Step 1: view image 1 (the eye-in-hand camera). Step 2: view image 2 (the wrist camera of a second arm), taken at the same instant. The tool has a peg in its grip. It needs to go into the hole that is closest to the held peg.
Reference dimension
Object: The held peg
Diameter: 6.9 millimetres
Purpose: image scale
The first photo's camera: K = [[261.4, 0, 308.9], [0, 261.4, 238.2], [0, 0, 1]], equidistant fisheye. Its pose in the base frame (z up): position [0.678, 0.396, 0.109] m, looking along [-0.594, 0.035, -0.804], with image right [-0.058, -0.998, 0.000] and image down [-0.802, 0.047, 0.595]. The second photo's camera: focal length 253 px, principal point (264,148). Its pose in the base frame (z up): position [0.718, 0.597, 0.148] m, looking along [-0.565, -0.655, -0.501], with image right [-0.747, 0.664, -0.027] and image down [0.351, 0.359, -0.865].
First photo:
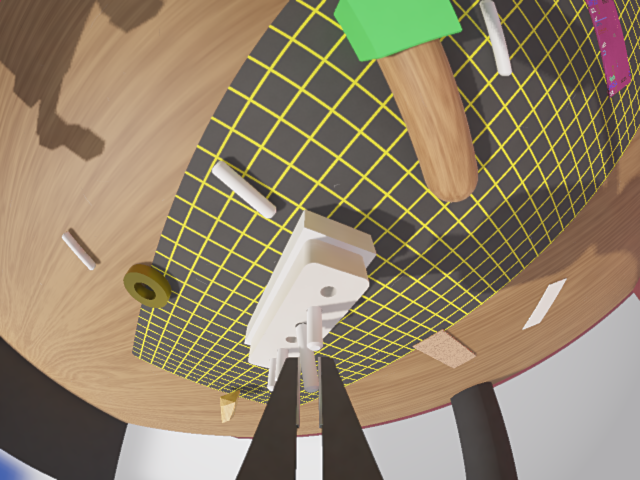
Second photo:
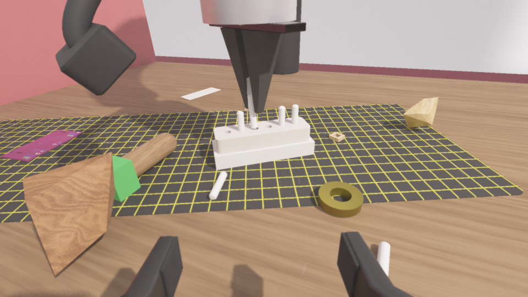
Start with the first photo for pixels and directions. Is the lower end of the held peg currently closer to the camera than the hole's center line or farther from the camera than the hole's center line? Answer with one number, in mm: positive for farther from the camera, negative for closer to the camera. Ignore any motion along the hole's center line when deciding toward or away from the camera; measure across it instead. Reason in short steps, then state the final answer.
The first photo: leading end at (302,326), hole at (302,326)
The second photo: leading end at (254,128), hole at (255,128)
Let g be the gap along the axis, d the offset away from the first photo's camera, and s the offset to the right in the first photo
s ≈ 0.0 mm
In the first photo it looks -0.2 mm out along the axis: 0.83 g + 0.56 d = -0.2
In the second photo it looks -0.9 mm across the axis (right is positive): 0.83 d - 0.55 s = -0.9
Solving: g = 0.5 mm, d = -1.1 mm
Answer: -1.1
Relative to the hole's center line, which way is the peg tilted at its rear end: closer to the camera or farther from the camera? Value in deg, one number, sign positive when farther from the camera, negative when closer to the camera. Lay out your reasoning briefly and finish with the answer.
Leading end at (302,326)
30 mm back along its center line: (310,379)
If it were straight, that would be at (301,379)
The difference has a component of 0.8 px farther from the camera
At about 0.82 px/mm, that's 0.8 / 0.82 = 1.0 mm
Its rear end leans asin(1.0 / 30) = 2° that way, so its leading end points closer to the camera
Answer: 2
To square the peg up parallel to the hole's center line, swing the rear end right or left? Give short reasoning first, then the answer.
Leading end at (302,326)
30 mm back along its center line: (310,379)
If it were straight, that would be at (301,379)
The difference has a component of 9.6 px right
At about 2.24 px/mm, that's 9.6 / 2.24 = 4.3 mm
Its rear end leans asin(4.3 / 30) = 8° that way, so its leading end points left
Answer: Left
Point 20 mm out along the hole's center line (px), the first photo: (301,360)
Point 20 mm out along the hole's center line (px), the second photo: (254,110)
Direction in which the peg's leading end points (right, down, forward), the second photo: [0.09, 0.92, 0.38]
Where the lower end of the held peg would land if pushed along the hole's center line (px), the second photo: (254,128)
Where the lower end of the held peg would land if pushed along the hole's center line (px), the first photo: (302,325)
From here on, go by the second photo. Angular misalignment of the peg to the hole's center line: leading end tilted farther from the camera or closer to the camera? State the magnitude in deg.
Closer, 8 degrees
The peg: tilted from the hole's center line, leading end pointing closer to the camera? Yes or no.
Yes
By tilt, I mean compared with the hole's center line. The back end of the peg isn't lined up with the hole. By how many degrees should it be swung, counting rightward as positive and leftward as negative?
+3°
